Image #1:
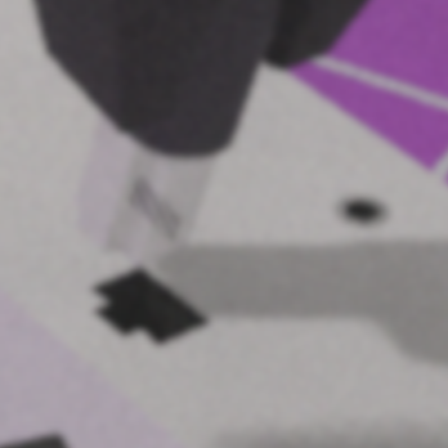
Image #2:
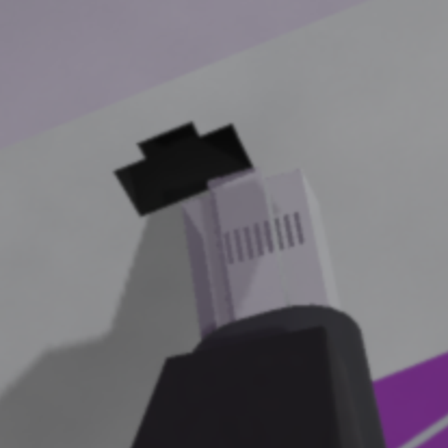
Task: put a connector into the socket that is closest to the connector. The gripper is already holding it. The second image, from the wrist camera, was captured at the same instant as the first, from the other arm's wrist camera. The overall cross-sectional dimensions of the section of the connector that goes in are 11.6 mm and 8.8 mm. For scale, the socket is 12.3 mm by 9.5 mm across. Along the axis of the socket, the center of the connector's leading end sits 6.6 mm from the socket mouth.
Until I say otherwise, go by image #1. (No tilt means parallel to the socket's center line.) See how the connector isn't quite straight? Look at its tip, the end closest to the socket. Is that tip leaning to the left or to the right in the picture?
Left
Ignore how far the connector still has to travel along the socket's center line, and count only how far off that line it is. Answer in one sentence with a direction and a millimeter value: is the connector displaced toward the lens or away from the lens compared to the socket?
It is displaced 4.1 mm away from the lens.
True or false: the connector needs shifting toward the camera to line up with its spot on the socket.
True
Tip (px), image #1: [126, 231]
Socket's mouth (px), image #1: [150, 305]
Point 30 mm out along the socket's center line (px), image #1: [168, 70]
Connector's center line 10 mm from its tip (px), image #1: [151, 157]
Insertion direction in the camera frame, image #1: [-0.06, 0.78, 0.62]
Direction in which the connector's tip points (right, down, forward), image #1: [-0.26, 0.76, 0.59]
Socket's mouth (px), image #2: [185, 171]
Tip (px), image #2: [250, 201]
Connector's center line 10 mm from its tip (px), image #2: [267, 294]
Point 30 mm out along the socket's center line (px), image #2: [252, 420]
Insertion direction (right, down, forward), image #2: [-0.23, -0.64, 0.73]
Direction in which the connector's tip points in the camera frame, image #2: [-0.16, -0.79, 0.60]
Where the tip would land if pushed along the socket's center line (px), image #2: [235, 153]
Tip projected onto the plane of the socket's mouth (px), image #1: [123, 279]
